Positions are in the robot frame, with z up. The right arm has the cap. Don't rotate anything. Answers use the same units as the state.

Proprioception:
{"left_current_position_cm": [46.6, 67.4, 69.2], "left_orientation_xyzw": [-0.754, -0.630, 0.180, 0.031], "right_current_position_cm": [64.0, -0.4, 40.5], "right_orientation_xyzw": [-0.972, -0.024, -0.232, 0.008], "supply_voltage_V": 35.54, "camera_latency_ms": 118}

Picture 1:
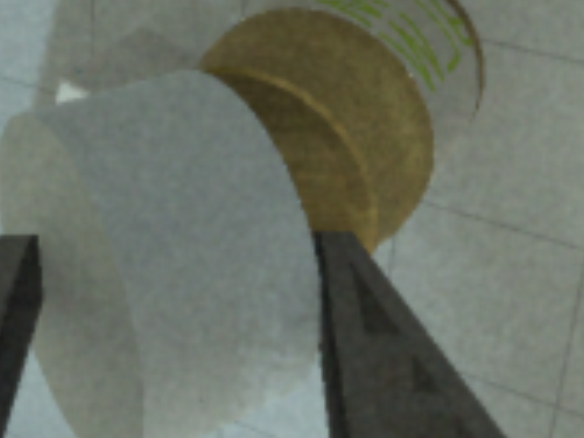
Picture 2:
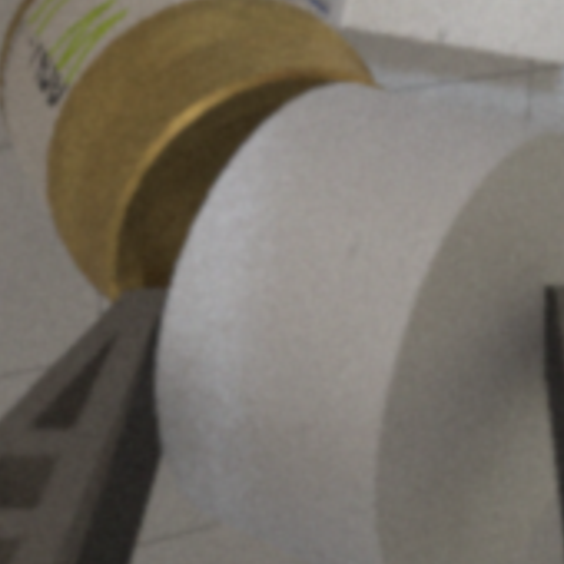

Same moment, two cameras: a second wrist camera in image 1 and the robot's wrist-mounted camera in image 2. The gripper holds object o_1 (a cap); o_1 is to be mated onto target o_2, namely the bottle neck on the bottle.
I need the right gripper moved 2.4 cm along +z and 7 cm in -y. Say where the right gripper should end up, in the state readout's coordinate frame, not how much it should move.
[64.0, -7.4, 42.9]
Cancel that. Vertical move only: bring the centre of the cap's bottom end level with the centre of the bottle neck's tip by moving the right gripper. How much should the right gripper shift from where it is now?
[0.0, 0.0, -1.1]
